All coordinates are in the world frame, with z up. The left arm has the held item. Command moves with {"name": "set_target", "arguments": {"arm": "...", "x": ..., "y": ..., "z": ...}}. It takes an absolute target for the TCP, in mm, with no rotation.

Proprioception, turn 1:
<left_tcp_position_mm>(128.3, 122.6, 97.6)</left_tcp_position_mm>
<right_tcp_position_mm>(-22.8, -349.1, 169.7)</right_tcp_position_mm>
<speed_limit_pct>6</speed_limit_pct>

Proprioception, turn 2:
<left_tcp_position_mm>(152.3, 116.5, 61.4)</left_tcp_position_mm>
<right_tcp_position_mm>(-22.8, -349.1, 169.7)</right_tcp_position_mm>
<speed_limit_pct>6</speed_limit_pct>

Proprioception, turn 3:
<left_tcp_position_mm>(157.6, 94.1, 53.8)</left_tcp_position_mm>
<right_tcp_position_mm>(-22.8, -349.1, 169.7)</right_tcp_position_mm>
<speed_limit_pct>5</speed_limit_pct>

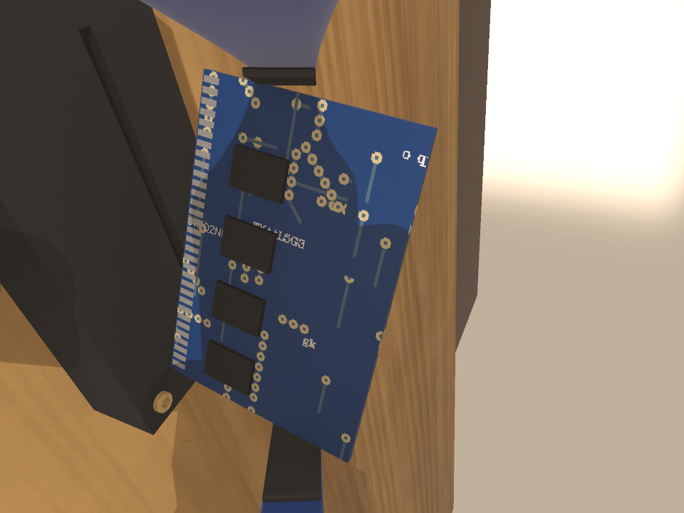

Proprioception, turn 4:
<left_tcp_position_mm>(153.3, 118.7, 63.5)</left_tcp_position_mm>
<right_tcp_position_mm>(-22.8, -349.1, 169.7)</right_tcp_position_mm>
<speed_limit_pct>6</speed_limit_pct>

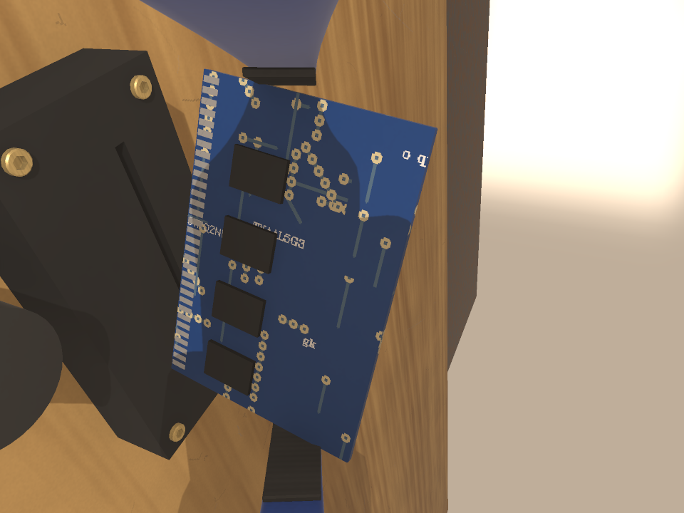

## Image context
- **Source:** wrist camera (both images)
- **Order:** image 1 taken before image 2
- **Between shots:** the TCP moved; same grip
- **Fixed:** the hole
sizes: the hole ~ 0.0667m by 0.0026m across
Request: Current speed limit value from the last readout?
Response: 6%
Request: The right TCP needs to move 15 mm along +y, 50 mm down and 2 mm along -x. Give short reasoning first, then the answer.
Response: Now at (-22.8, -349.1, 169.7)
Move by (-2.0, 15.0, -50.0)
x: -22.8 - 2.0 = -24.8
y: -349.1 + 15.0 = -334.1
z: 169.7 - 50.0 = 119.7
Answer: {"name": "set_target", "arguments": {"arm": "right", "x": -24.8, "y": -334.1, "z": 119.7}}
